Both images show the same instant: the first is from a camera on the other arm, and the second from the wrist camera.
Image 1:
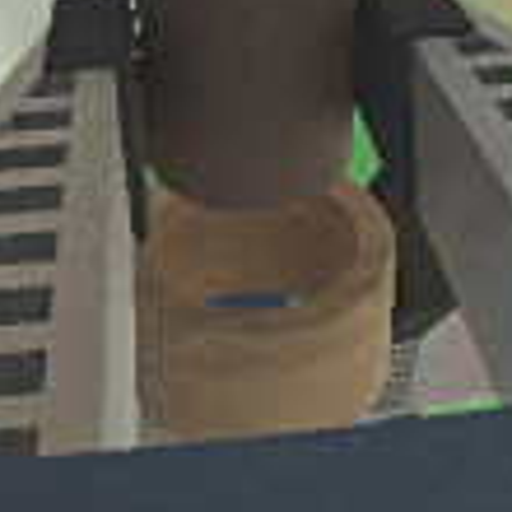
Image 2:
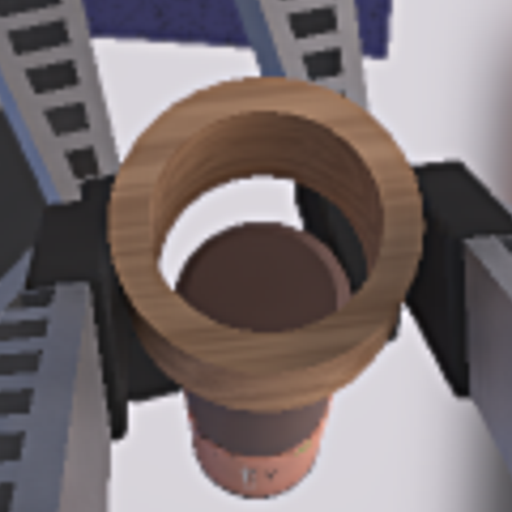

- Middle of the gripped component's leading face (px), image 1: x=252, y=238
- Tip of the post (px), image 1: x=250, y=162
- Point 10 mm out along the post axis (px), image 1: x=251, y=230
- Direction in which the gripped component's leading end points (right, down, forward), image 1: [-0.02, -0.86, -0.51]
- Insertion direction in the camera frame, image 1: [-0.02, -0.86, -0.51]
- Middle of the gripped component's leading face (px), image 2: x=263, y=274
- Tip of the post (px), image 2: x=262, y=301
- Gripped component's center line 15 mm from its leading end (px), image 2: x=265, y=232
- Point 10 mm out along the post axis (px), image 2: x=263, y=277
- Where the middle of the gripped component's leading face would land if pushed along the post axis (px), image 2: x=262, y=301
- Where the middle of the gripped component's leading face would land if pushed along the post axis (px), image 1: x=250, y=162

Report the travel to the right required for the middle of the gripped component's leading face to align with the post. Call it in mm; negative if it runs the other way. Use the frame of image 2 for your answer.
0.0
